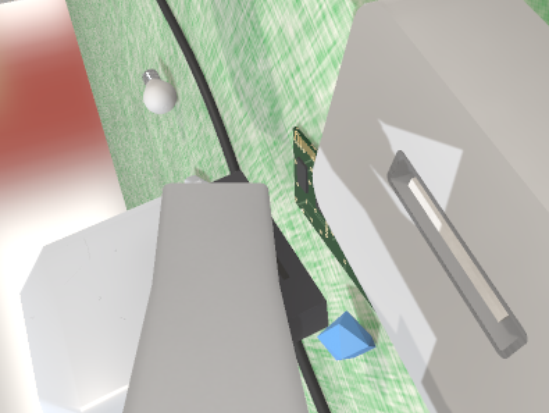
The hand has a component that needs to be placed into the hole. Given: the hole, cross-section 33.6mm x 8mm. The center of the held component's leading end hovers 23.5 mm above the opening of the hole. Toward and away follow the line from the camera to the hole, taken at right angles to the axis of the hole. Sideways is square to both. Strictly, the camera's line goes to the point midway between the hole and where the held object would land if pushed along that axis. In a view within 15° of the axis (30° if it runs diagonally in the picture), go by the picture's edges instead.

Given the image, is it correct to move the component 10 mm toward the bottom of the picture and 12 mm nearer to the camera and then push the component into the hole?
Not yet. Swing the component's rear end 5 degrees toward the top of the picture and 4 degrees nearer to the camera, pivoting on its leading end. Twist it 14 degrees clockwise, as seen from its rear end. Then make that move, and push it straight in.
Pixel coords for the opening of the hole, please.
(448, 247)
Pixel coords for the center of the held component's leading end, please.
(281, 240)
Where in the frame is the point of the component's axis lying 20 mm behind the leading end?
(179, 287)
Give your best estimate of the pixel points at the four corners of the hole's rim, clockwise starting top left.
(401, 155), (522, 334), (501, 351), (390, 179)
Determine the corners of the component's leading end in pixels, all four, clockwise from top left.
(240, 169), (327, 301), (329, 326), (246, 194)
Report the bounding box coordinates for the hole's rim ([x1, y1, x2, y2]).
[390, 155, 522, 351]
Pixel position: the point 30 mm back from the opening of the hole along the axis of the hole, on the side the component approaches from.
(285, 307)
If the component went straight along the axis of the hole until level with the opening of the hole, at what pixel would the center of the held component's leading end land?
(393, 202)
